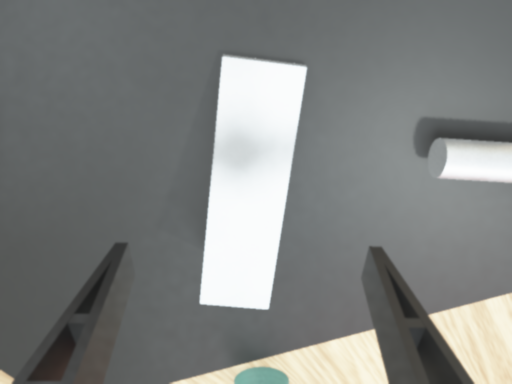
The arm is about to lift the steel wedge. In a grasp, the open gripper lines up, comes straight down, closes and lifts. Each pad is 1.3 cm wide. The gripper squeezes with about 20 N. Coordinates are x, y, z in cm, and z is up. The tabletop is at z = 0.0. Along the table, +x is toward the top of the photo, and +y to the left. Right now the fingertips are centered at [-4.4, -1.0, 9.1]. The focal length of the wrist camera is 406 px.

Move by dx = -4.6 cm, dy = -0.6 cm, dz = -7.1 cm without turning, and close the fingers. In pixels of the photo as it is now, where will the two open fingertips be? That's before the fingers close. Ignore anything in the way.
[196, 221] and [331, 223]

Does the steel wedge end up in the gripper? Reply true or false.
true

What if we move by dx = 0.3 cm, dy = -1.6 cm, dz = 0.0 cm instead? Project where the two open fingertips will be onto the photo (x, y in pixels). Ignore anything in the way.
[185, 250] and [421, 253]

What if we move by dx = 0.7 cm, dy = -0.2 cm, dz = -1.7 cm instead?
[146, 203] and [362, 207]

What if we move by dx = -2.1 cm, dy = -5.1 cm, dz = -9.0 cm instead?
[285, 157] and [420, 159]

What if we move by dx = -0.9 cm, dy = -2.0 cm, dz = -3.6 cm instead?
[213, 205] and [393, 208]
